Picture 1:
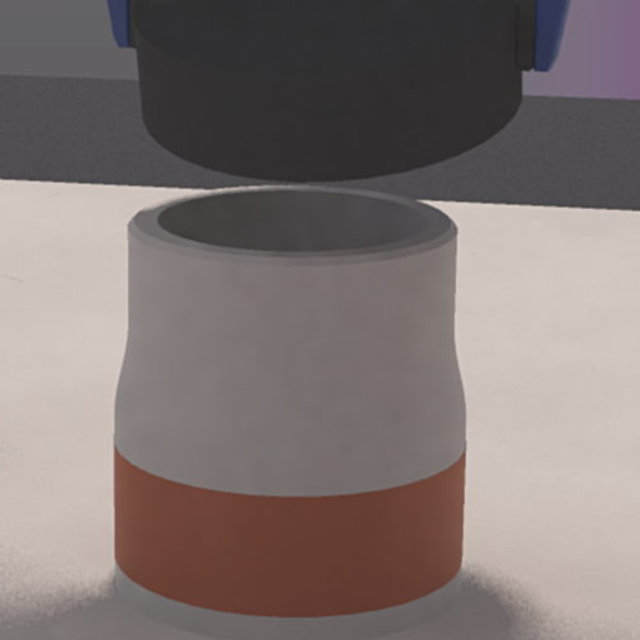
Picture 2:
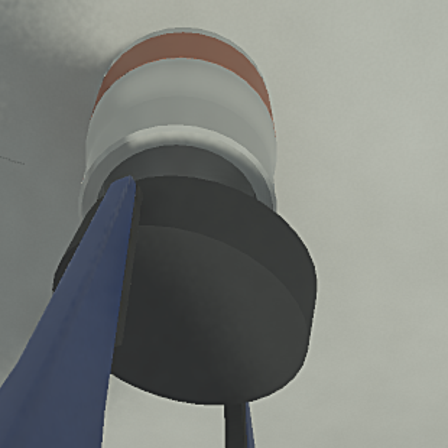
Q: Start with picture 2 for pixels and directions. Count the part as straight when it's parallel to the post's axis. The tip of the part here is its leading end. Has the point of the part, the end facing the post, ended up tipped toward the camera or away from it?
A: Toward the camera
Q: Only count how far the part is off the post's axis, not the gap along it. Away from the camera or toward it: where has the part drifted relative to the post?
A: Away from it
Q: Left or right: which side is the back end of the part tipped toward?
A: Left
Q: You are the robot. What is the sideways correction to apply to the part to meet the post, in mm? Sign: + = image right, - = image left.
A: -4 mm
